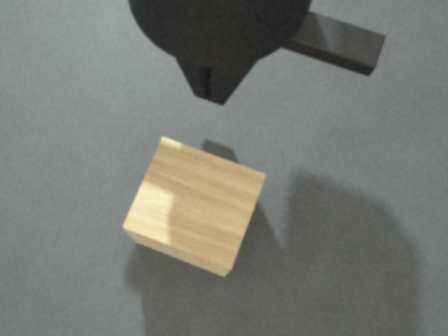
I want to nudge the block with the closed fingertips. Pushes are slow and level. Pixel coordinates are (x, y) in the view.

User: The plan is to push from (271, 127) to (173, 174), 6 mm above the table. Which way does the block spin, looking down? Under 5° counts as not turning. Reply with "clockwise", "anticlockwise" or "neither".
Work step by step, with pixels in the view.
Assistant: In the view, it goes mostly left.
The center of mass is at (195, 210). Projected to the push's height, it's at (195, 217).
The push's line passes above the center of mass.
Pushing left, above the center of mass, turns it counterclockwise.
Answer: anticlockwise
